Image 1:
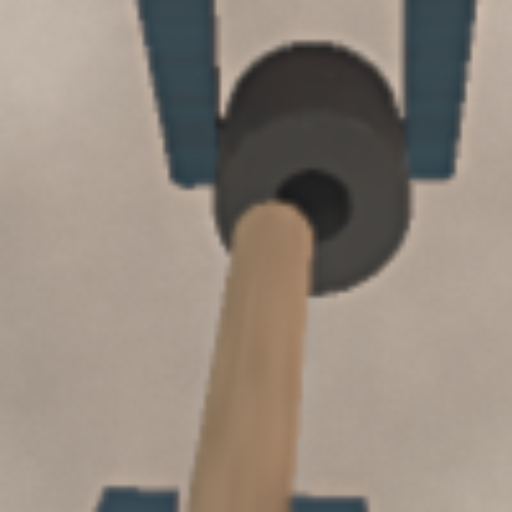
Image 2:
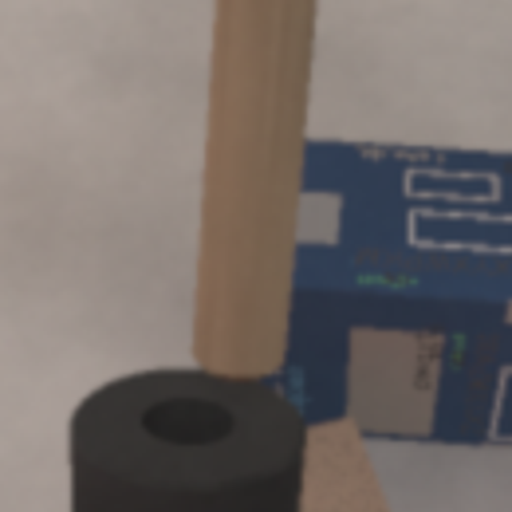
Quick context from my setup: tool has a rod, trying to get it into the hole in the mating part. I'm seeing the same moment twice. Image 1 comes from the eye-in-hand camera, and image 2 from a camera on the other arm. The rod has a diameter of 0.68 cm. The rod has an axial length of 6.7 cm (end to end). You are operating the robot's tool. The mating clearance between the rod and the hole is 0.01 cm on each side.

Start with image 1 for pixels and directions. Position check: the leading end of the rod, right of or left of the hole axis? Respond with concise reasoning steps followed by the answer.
Tip at (273, 235), hole at (312, 206)
Gap along the axis ≈ 4.4 mm
Pushed straight in, it lands at (274, 216)
Its miss has a component of 37.8 px left
Scale that way ≈ 11.31 px/mm
Offset = 37.8 / 11.31 = 3.3 mm
Final answer: left

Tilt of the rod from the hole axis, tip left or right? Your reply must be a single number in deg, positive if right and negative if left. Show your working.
Tip at (273, 235)
30 mm back along its center line: (253, 401)
If it were straight, that would be at (265, 397)
The difference has a component of 12.2 px left
At about 14.13 px/mm, that's 12.2 / 14.13 = 0.9 mm
Its tail end leans asin(0.9 / 30) = 2° that way, so its tip points right
Final answer: +2

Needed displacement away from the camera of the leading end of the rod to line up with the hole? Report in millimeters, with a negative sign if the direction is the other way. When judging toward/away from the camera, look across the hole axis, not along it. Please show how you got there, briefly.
Image 1: tip at (273, 235), hole at (312, 206)
Image 2: tip at (236, 365), hole at (188, 421)
Let g be the gap along the axis, d the offset away from image 1's camera, and s the offset to the right in image 1
s ≈ -3.3 mm
In image 1 it looks 2.5 mm out along the axis: 0.37 g + 0.93 d + 0.03 s = 2.5
In image 2 it looks 4.2 mm out along the axis: 0.86 g + 0.5 d + 0.04 s = 4.2
Solving: g = 4.4 mm, d = 1.0 mm
Final answer: -1.0

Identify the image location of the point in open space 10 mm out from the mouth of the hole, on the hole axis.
(312, 250)

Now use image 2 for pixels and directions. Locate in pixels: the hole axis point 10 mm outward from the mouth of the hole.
(192, 299)

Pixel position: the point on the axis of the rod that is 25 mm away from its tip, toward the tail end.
(263, 31)

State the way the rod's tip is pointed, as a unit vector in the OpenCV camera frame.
[-0.06, 0.89, 0.45]

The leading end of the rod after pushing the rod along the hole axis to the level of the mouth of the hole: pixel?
(234, 417)

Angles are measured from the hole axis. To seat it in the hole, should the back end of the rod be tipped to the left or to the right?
left

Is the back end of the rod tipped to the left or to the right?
right

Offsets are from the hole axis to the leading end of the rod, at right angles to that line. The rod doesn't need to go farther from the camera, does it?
No, it doesn't.

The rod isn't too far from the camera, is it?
Yes, it is.
